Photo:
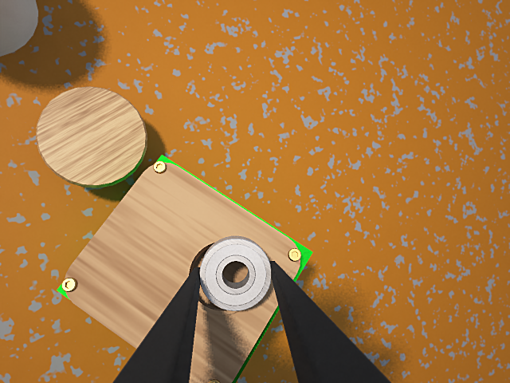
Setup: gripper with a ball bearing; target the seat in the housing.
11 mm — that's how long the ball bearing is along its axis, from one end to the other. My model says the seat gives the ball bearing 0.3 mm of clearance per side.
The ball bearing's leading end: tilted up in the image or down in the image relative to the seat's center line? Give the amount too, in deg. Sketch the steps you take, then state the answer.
Leading end at [235, 269]
10 mm back along its center line: [235, 274]
If it were straight, that would be at [235, 268]
The difference has a component of 5.9 px down in the image
At about 2.46 px/mm, that's 5.9 / 2.46 = 2.4 mm
Its tail end leans asin(2.4 / 10) = 14° that way, so its leading end points up in the image
Final answer: Up, 14°
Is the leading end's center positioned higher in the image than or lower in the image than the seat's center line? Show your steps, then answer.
Leading end at [235, 269], seat at [223, 275]
Gap along the axis ≈ 4.4 mm
Pushed straight in, it lands at [235, 270]
Its miss has a component of 5.1 px up in the image
Scale that way ≈ 2.25 px/mm
Offset = 5.1 / 2.25 = 2.3 mm
Final answer: Higher
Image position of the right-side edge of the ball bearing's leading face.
[268, 269]
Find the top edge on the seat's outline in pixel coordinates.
[223, 241]
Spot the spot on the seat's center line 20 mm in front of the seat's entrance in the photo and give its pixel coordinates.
[221, 273]
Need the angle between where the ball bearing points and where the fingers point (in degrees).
12°
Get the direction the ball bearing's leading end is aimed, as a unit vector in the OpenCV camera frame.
[-0.08, 0.02, 1.00]
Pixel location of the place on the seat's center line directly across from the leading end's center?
[222, 274]
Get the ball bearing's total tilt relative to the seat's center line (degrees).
14°
